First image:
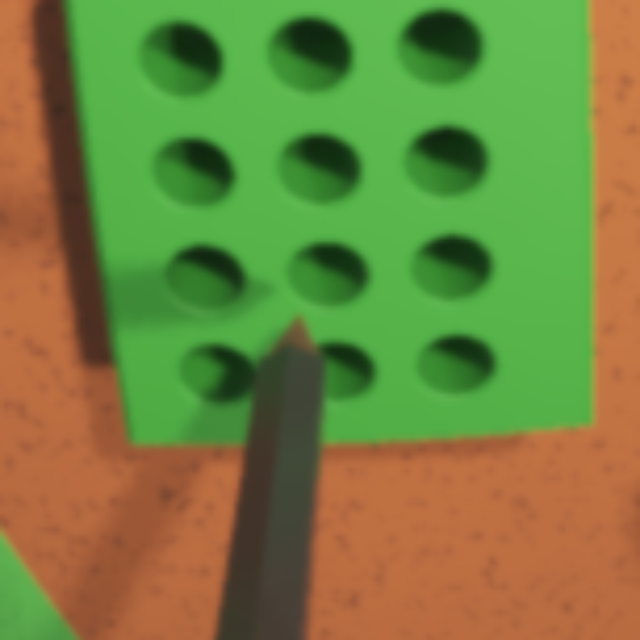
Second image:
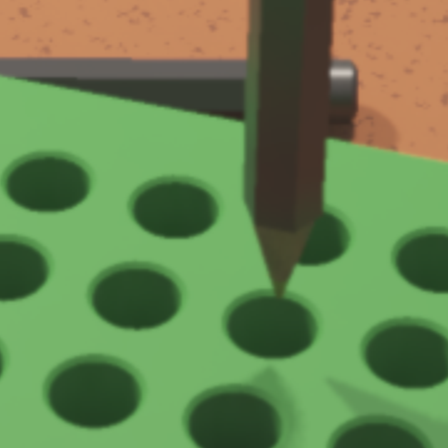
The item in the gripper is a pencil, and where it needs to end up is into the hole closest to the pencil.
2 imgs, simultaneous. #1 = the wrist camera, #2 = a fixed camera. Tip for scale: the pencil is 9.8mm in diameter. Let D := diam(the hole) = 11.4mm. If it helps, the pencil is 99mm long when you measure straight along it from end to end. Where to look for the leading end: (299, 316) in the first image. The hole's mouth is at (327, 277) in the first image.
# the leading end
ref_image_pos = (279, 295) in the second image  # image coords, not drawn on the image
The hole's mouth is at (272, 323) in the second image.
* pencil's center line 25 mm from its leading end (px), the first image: (287, 419)
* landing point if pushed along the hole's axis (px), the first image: (302, 286)
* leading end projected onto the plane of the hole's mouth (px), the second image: (276, 345)
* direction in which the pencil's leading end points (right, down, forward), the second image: [0.01, 0.78, 0.62]
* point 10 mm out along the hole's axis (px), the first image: (324, 313)
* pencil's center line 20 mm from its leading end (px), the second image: (284, 169)

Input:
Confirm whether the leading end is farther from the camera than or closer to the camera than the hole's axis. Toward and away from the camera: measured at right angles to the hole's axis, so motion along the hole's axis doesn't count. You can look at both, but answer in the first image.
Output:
farther

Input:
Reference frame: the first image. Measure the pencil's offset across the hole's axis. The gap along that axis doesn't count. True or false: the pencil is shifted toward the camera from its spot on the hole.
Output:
False
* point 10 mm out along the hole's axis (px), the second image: (275, 264)

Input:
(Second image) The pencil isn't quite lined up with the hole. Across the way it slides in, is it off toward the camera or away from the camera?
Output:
toward

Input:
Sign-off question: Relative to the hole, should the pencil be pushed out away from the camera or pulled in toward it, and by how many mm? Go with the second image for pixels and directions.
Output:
Out away from the camera, 3.9 mm
